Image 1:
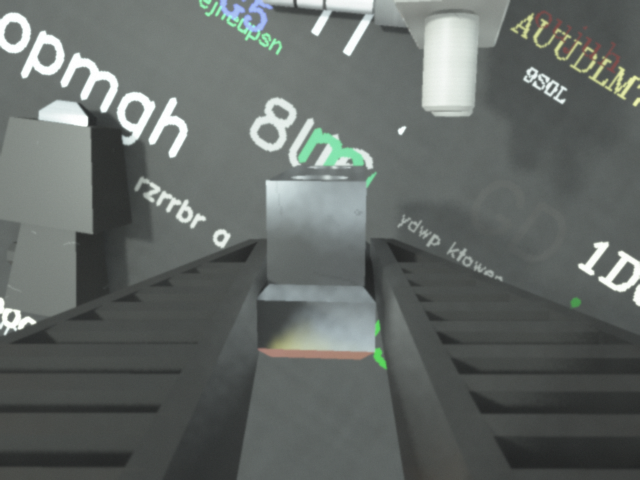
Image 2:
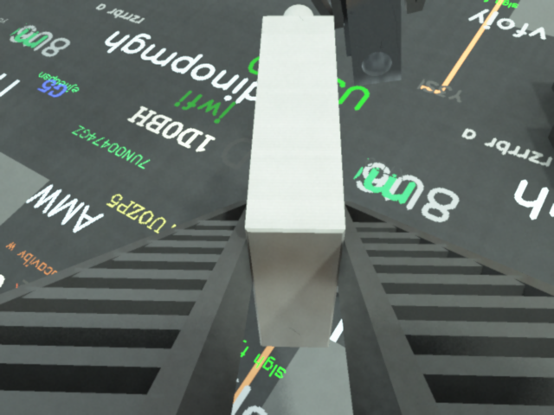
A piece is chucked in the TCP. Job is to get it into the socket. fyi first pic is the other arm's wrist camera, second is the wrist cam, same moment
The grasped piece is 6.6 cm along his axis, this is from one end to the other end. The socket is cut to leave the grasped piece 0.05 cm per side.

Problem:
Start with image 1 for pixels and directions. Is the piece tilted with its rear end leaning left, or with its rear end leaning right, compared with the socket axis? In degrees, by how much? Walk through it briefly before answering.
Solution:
Tip at (449, 114)
10 mm back along its center line: (452, 48)
If it were straight, that would be at (452, 48)
The difference has a component of 0.2 px right
At about 6.53 px/mm, that's 0.2 / 6.53 = 0.0 mm
Its rear end leans asin(0.0 / 10) = 0° that way
Final answer: 0°
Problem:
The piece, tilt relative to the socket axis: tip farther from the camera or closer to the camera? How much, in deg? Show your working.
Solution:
Tip at (449, 114)
10 mm back along its center line: (452, 48)
If it were straight, that would be at (452, 48)
The difference has a component of 0.0 px closer to the camera
At about 1.13 px/mm, that's 0.0 / 1.13 = 0.0 mm
Its rear end leans asin(0.0 / 10) = 0° that way
Final answer: 0°
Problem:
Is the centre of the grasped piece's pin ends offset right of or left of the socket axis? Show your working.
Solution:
Tip at (449, 114), socket at (324, 171)
Gap along the axis ≈ 9.2 mm
Pushed straight in, it lands at (447, 172)
Its miss has a component of 122.7 px right
Scale that way ≈ 6.23 px/mm
Offset = 122.7 / 6.23 = 19.7 mm
Final answer: Right
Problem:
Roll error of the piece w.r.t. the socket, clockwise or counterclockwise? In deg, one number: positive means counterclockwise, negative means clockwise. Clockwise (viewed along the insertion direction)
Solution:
-10
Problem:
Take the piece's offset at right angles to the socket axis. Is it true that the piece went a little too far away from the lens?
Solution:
Yes
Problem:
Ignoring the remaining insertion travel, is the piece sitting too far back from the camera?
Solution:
Yes.
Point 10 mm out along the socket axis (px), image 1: (325, 108)
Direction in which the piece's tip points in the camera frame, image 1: [-0.01, 0.98, 0.18]
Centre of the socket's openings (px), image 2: (374, 23)
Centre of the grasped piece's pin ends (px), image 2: (298, 62)
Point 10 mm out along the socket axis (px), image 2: (378, 47)
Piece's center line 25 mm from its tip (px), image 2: (297, 133)
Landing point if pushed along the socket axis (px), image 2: (298, 40)
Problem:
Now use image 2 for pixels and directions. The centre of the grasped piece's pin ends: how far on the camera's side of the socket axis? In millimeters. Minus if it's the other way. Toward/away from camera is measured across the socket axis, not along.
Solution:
-2.5
